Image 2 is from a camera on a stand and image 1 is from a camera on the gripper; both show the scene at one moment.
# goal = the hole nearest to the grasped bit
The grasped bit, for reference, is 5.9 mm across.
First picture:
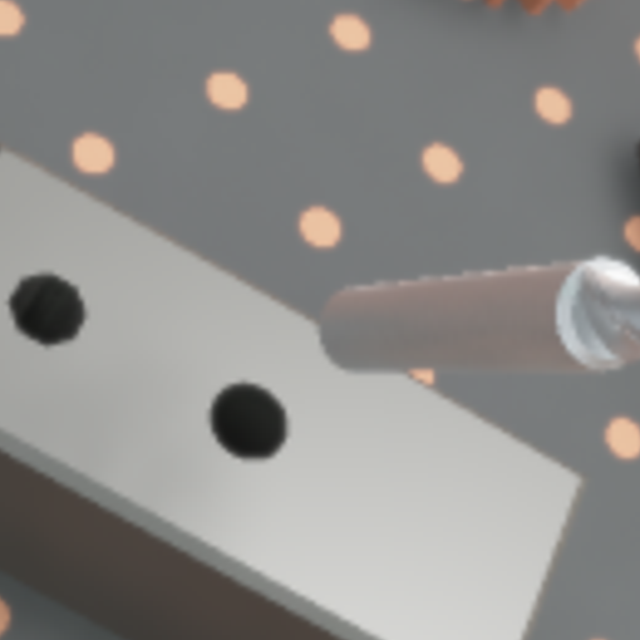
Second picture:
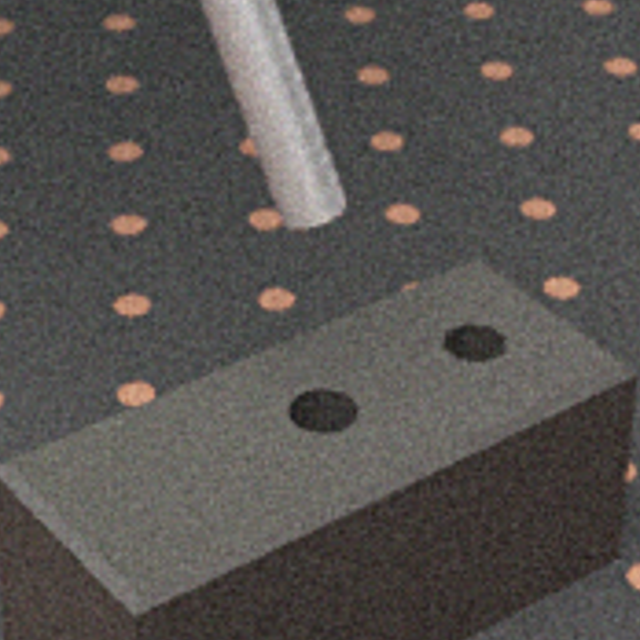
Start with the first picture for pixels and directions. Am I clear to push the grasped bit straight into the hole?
No. Tilt the grasped bit's back end 20.8° up in the image, pivoting on its bottom. Shift the grasped bit 1.0 mm up in the image. Then push it straight in.
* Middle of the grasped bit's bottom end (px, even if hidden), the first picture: x=354, y=330
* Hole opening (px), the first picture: x=249, y=421
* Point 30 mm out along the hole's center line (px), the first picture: x=403, y=265
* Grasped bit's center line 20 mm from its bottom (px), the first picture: x=485, y=322
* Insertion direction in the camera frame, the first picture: [-0.18, 0.35, 0.92]
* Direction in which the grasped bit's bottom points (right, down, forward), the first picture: [-0.18, 0.00, 0.98]
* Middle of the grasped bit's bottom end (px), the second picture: x=316, y=217
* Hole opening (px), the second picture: x=323, y=411
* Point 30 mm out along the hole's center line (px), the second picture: x=328, y=136
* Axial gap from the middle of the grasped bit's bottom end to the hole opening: 21.3 mm
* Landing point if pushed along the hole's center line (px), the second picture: x=313, y=408
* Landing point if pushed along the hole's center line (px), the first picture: x=250, y=433
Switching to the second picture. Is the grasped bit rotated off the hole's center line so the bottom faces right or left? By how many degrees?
18.9° right
